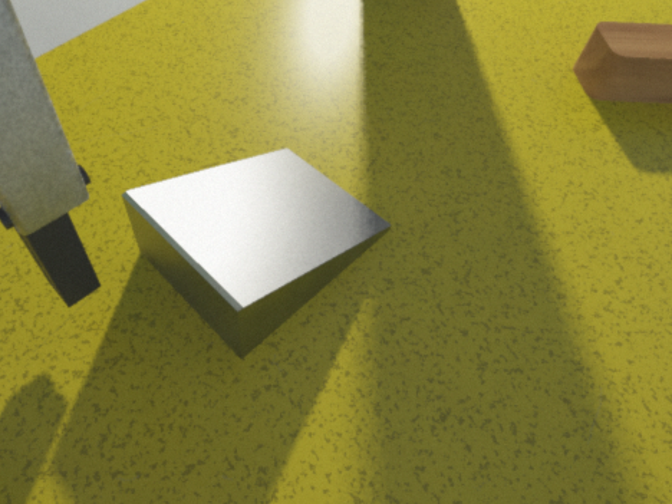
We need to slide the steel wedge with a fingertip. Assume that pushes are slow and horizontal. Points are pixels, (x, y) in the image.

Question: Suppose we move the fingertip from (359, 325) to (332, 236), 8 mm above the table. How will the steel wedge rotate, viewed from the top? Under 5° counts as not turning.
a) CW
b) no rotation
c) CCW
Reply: c
